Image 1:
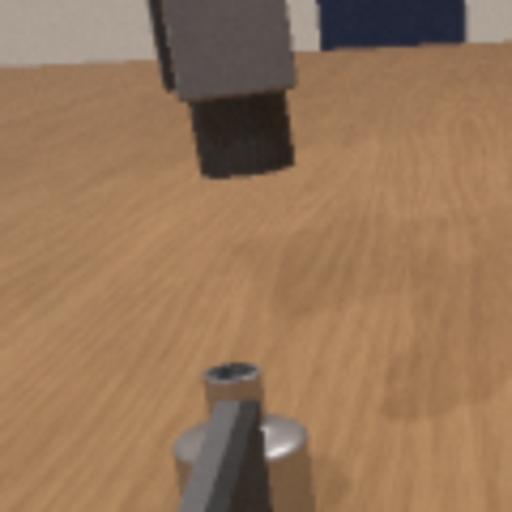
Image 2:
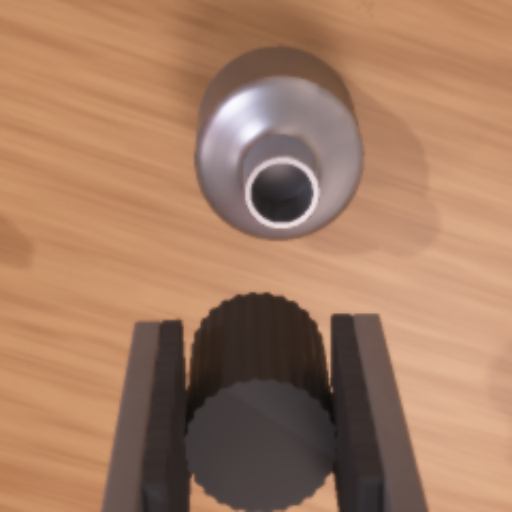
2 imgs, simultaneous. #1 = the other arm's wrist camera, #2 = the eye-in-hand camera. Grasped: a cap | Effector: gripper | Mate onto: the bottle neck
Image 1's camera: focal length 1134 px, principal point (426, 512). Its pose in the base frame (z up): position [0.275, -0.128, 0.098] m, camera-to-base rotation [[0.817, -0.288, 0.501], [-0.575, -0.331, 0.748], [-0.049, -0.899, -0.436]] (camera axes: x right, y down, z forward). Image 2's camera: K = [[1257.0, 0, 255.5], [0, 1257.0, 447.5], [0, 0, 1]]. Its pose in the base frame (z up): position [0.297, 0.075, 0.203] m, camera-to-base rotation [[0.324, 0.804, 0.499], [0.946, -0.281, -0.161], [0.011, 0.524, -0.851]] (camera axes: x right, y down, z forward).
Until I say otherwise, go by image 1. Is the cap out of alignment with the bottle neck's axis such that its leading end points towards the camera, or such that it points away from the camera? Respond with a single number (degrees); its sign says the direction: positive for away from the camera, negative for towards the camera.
0

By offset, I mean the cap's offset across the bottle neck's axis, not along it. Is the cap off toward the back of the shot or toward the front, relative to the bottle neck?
Toward the front

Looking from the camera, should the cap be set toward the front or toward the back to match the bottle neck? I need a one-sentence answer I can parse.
It should be set toward the back.

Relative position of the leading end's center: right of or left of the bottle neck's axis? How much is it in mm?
7.3 mm right
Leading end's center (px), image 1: (248, 168)
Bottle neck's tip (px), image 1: (231, 371)
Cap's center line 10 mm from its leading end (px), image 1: (238, 107)
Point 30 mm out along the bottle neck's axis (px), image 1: (210, 207)
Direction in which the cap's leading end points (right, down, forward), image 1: [0.09, 0.89, 0.44]
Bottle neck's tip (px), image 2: (281, 193)
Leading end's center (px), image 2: (257, 354)
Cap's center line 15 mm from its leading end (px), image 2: (259, 411)
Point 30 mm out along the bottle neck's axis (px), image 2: (288, 279)
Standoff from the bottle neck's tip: 36.5 mm
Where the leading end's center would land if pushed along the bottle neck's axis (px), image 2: (254, 238)
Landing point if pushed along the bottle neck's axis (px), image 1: (271, 372)
